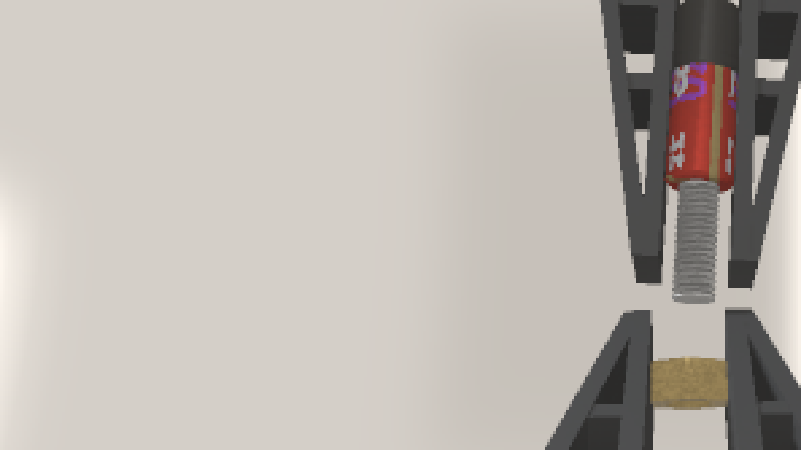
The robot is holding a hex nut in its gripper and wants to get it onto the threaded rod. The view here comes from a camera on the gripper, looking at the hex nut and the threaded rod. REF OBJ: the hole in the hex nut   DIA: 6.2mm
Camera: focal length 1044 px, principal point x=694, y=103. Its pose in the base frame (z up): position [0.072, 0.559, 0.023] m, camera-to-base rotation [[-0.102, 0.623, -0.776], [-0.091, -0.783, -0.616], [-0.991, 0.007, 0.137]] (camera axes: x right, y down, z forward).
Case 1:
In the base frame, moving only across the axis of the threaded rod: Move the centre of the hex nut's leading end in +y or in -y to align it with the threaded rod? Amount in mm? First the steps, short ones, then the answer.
Move right ≈ 0.1 mm, along [-0.06, -0.13, -0.99]
Move away from the camera ≈ 0.0 mm, along [-0.46, -0.87, 0.14]
y: 0.1 × -0.13 + 0.0 × -0.87 = 0.0 mm
So: 0.0 mm
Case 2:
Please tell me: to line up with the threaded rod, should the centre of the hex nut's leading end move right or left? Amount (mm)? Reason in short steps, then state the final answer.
Leading end at x=689, y=363, threaded rod at x=693, y=300
Gap along the axis ≈ 8.3 mm
Pushed straight on, it lands at x=692, y=300
Its miss has a component of 0.6 px left
Scale that way ≈ 7.54 px/mm
Offset = 0.6 / 7.54 = 0.1 mm
So: 0.1 mm right
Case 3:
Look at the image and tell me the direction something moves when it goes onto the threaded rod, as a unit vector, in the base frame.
[-0.88, 0.47, 0.00]
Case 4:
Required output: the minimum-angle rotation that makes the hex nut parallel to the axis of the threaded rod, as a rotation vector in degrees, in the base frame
[-2, -3, 1]
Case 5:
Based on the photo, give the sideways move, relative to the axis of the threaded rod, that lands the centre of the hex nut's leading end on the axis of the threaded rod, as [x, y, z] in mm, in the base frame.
[0.0, 0.0, -0.1]
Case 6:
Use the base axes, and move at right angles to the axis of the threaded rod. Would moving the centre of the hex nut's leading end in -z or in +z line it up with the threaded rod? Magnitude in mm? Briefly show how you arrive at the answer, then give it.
Move right ≈ 0.1 mm, along [-0.06, -0.13, -0.99]
Move away from the camera ≈ 0.0 mm, along [-0.46, -0.87, 0.14]
z: 0.1 × -0.99 + 0.0 × 0.14 = -0.1 mm
So: 0.1 mm -z
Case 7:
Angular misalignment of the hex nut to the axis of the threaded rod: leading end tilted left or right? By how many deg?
4 degrees left
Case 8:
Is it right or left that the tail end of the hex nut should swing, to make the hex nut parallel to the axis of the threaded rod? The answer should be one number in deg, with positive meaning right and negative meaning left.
-4
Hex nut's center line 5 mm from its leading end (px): x=689, y=403
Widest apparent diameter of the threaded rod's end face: 44 px
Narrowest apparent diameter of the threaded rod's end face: 10 px
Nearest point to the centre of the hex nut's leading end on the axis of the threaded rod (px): x=689, y=363
